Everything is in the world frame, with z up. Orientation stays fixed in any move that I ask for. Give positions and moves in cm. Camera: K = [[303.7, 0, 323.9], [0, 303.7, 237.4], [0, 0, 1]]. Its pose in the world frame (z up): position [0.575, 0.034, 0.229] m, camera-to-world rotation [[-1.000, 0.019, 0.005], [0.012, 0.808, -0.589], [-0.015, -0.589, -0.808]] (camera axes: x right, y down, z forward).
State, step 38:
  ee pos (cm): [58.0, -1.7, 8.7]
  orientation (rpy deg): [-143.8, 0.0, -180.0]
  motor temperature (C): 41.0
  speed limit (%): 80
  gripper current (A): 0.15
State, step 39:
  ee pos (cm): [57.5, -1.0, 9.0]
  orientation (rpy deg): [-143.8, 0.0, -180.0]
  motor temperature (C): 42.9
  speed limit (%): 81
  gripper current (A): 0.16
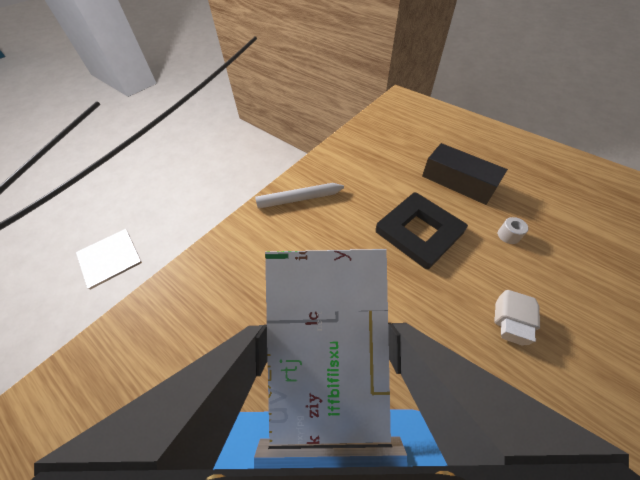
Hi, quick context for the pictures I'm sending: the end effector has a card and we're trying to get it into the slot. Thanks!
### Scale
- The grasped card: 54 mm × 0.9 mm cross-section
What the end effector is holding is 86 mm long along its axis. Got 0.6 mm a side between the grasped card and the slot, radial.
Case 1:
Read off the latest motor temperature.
42.9 C
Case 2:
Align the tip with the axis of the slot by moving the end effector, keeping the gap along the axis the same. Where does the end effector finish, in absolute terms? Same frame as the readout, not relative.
[57.5, -1.0, 9.0]
